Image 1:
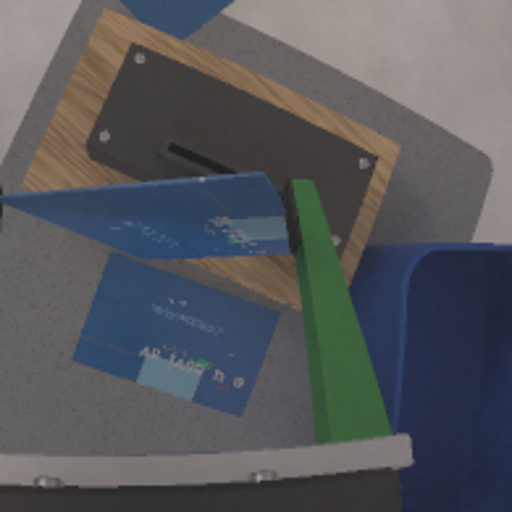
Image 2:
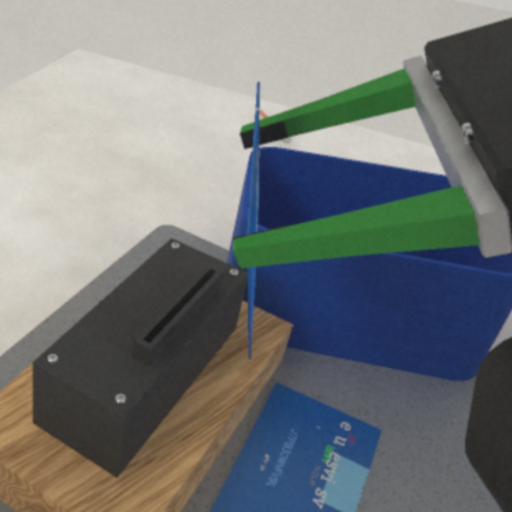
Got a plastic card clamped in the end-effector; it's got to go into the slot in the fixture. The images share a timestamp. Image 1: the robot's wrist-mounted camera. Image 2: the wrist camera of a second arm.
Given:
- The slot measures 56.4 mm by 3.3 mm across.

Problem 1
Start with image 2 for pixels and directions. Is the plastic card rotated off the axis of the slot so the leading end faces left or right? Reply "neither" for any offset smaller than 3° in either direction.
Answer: right

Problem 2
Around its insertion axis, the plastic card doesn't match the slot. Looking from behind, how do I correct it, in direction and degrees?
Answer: Clockwise by 24°

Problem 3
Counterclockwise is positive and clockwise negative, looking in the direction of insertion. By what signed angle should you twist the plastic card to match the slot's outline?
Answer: -24°

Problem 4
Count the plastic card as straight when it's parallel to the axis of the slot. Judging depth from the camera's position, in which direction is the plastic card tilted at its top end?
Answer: Toward the camera's position

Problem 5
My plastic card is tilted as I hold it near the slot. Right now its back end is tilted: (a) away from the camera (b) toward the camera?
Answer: b

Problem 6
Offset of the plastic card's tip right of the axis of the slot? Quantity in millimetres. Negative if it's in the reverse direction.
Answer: 26.8

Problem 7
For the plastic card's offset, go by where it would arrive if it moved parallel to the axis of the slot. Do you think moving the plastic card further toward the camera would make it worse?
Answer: Yes

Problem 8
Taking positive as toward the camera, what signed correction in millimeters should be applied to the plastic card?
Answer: -7.8 mm
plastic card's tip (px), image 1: [226, 255]
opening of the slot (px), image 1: [242, 179]
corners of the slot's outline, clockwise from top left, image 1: [170, 142], [314, 207], [310, 216], [167, 150]
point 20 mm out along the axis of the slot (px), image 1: [255, 172]
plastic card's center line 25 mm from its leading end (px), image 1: [205, 242]
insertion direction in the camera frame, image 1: [0.00, 0.05, 1.00]
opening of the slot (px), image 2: [182, 303]
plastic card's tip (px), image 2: [253, 292]
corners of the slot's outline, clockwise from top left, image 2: [210, 268], [216, 271], [149, 343], [142, 339]
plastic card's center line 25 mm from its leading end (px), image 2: [253, 260]
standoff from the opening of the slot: 20.1 mm
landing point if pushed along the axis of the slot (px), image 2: [244, 330]
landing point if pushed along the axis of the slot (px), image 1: [216, 254]
